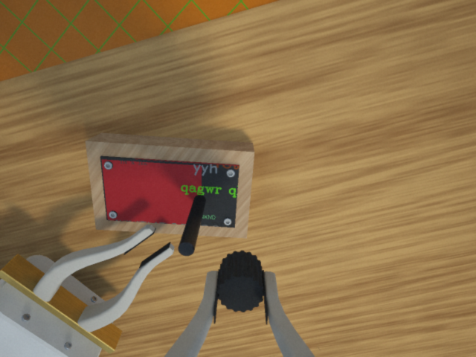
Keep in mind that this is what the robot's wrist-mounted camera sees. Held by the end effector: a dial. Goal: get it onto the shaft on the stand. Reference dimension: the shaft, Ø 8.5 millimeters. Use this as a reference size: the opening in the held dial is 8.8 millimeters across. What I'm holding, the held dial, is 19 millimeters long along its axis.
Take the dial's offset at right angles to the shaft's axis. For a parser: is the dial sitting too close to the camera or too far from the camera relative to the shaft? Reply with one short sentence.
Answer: It is too far from the camera.

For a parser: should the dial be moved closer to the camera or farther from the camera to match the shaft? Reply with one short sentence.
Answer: It should be moved closer to the camera.

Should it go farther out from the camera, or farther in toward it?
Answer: Farther in toward the camera, 5.1 mm.

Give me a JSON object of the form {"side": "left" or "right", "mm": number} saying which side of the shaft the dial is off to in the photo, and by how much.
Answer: {"side": "right", "mm": 28.9}

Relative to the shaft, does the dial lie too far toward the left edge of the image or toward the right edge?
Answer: It lies too far toward the right edge.

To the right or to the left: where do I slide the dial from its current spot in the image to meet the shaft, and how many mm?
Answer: To the left, 28.9 mm
